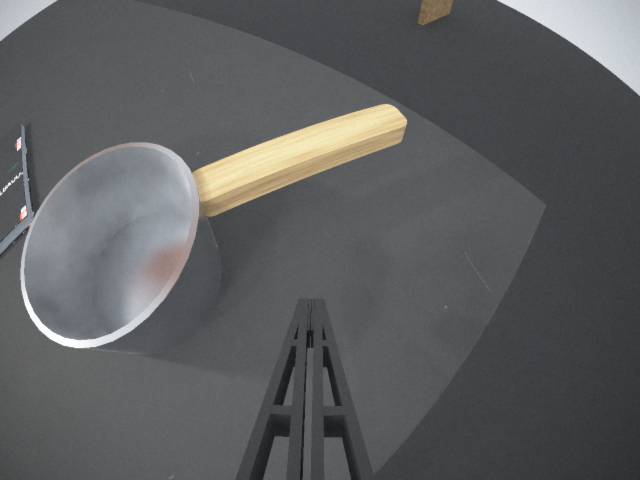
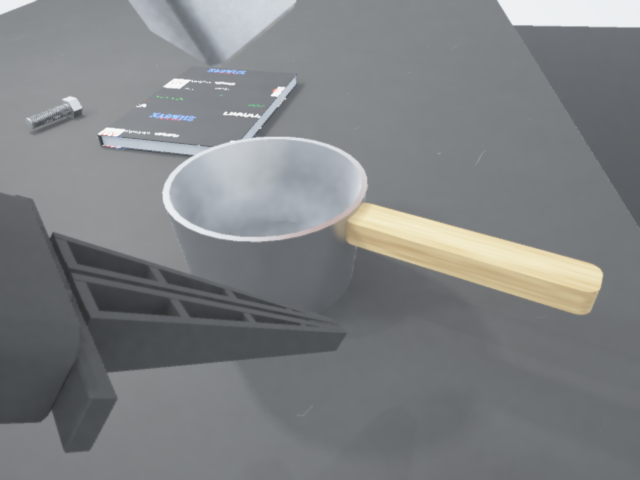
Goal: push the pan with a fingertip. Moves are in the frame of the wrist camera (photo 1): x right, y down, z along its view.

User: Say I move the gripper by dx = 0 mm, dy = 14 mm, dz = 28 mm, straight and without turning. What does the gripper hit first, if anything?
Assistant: Nothing

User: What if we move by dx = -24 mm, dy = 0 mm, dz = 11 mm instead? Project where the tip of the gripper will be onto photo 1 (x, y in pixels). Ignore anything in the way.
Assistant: (261, 301)

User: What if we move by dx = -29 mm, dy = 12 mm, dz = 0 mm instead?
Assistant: (246, 333)

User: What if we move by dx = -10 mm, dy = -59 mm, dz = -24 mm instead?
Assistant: (281, 155)

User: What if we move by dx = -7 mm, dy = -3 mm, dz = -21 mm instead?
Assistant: (291, 310)
